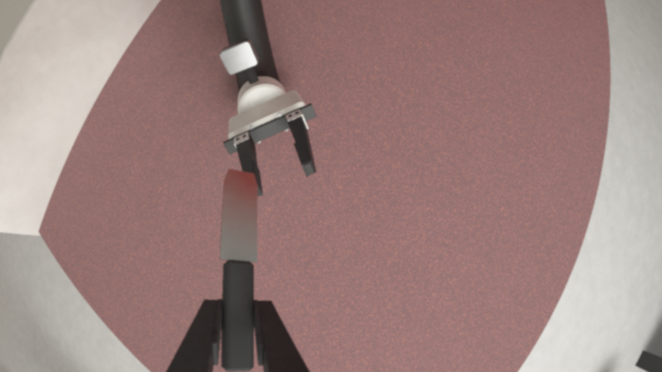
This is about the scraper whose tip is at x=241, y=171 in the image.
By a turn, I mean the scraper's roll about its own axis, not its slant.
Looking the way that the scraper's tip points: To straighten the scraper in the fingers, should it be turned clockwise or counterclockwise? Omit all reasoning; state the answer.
Counterclockwise

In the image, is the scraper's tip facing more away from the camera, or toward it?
Away

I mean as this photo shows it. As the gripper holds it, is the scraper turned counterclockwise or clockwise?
Clockwise

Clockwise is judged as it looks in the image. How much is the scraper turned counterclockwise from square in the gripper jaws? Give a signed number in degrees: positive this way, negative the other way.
-19
